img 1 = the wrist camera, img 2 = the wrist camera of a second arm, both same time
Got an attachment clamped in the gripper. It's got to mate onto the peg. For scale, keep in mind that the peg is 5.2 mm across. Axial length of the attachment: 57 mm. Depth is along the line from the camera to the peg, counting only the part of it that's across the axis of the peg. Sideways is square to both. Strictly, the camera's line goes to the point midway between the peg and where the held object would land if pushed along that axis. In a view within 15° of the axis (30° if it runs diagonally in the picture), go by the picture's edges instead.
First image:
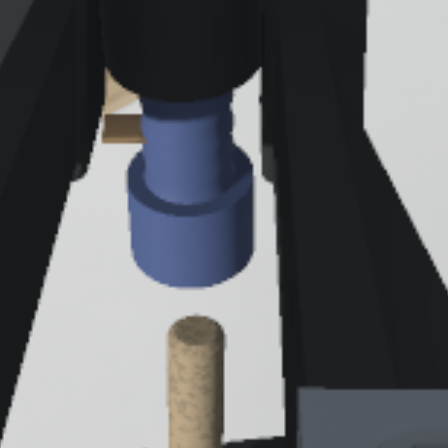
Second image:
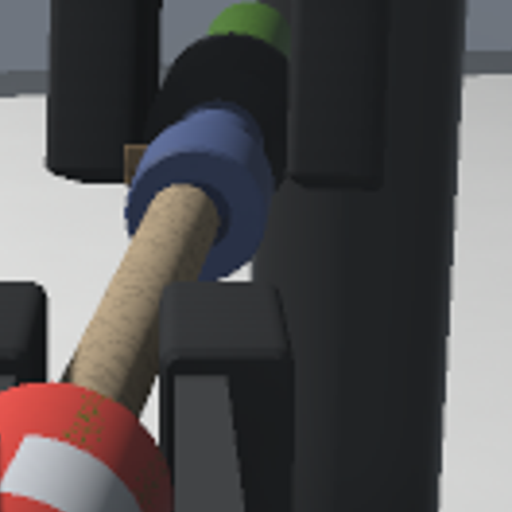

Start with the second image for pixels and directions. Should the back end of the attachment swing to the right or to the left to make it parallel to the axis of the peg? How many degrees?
2° right
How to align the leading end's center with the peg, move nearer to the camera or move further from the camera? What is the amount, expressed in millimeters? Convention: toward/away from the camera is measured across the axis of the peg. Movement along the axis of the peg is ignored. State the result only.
2.4 mm nearer
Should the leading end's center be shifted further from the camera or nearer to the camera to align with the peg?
Nearer
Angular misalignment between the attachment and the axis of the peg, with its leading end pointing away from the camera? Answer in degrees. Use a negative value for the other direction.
-1
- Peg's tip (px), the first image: (196, 330)
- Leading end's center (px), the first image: (193, 247)
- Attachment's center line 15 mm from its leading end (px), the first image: (187, 114)
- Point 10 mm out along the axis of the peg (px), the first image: (196, 248)
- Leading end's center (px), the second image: (194, 216)
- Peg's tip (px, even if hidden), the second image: (184, 216)
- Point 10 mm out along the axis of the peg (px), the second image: (202, 177)
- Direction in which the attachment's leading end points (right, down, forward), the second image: [-0.11, 0.35, -0.93]
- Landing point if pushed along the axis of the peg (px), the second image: (180, 248)
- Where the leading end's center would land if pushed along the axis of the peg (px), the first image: (193, 310)
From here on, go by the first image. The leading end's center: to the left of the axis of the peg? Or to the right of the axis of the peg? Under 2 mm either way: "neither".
neither
